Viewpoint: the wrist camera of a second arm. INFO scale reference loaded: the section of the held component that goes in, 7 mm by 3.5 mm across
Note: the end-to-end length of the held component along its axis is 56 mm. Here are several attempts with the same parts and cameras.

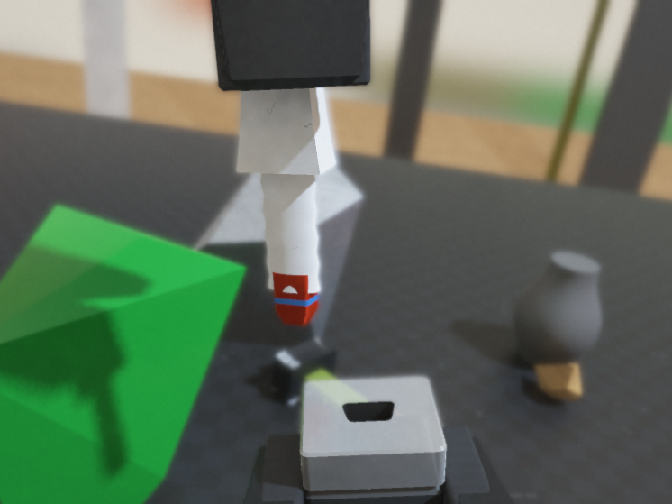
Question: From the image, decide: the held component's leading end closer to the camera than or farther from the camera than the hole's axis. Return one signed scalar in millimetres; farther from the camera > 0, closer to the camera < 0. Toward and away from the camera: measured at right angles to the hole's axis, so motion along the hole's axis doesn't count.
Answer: 12

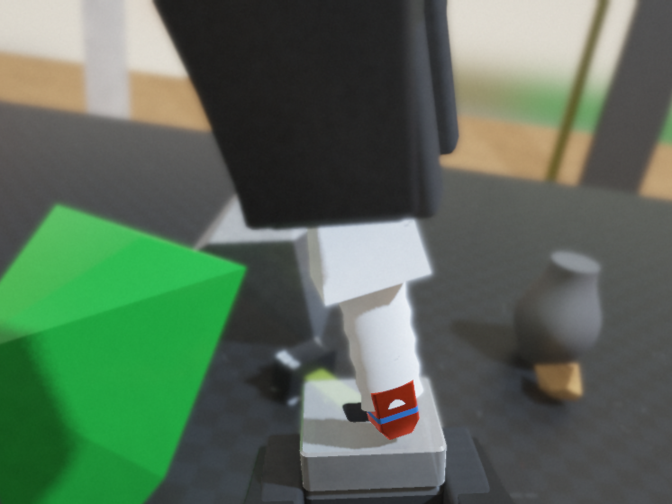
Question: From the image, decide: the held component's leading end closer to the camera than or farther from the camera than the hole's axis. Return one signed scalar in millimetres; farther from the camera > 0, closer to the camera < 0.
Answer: -6

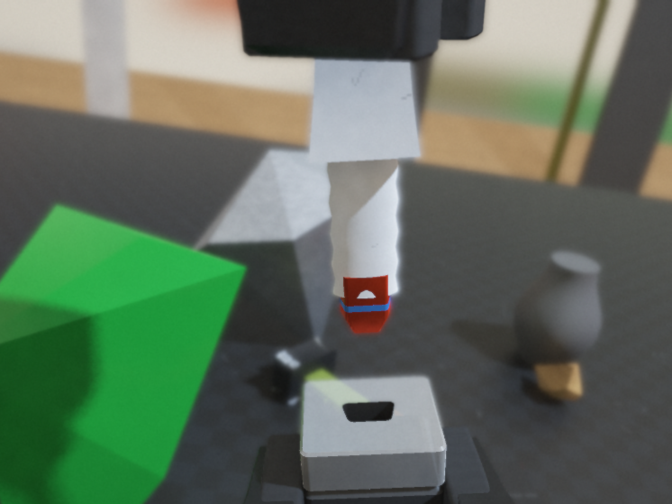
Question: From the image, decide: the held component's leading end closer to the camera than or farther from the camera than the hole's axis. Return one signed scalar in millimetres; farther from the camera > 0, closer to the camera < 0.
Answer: 0
